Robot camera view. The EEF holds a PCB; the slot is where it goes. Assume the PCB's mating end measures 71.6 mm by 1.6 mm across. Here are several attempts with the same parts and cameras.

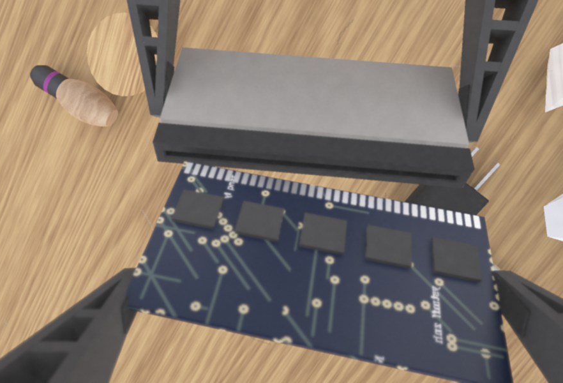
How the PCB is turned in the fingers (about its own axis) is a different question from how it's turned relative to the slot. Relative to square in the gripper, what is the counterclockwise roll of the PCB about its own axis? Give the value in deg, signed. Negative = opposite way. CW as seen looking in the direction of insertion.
-4
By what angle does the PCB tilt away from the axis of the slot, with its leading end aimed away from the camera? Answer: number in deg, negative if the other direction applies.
7
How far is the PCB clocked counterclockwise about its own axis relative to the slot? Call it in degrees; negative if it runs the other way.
-2
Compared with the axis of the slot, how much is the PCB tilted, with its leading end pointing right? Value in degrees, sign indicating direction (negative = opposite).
5
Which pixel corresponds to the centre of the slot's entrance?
(309, 166)
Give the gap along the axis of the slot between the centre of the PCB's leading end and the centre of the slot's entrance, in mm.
6.3 mm

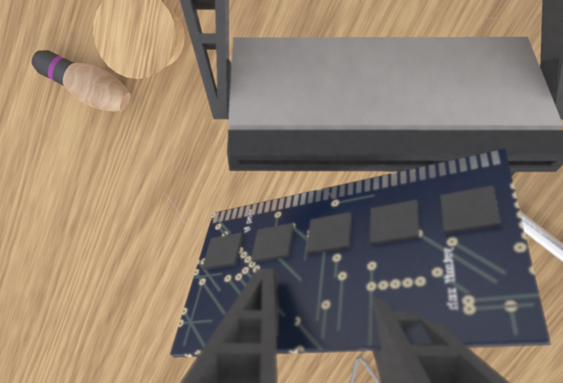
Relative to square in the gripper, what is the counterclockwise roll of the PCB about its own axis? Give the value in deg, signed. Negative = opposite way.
29
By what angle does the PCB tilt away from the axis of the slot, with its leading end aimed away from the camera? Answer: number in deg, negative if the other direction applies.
12
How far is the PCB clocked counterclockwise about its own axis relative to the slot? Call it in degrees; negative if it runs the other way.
30
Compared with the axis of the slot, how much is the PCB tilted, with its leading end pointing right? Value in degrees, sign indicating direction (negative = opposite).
7
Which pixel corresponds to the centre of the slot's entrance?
(395, 163)
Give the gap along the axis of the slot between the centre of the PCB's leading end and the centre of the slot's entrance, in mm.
3.5 mm

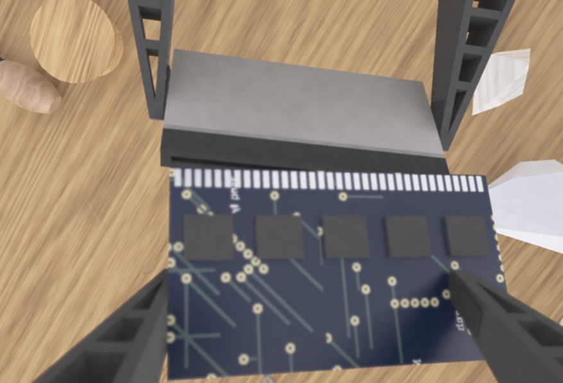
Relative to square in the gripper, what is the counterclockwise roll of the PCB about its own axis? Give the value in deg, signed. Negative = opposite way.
-12
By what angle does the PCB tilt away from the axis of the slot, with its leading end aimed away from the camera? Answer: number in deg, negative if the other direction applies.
-18
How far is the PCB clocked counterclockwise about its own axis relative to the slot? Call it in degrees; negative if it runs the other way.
-1
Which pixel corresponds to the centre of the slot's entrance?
(308, 173)
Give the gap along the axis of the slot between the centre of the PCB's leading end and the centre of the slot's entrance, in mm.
12.6 mm

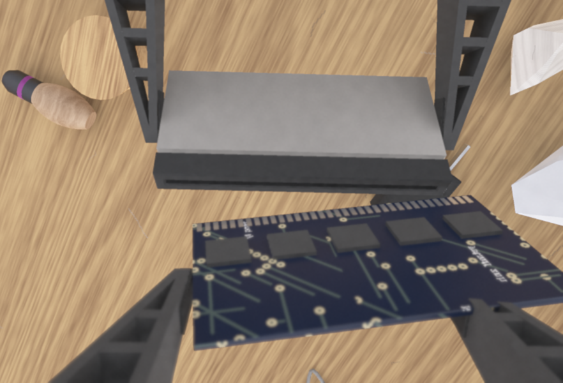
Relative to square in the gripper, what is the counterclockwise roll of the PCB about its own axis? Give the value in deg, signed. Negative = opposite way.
2
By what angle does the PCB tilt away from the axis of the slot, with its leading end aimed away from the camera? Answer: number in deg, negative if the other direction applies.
30
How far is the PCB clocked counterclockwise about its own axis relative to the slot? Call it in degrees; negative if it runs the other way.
2
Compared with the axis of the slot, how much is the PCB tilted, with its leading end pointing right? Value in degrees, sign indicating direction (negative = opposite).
-12
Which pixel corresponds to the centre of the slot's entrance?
(301, 185)
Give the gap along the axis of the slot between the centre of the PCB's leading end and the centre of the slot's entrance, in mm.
8.2 mm
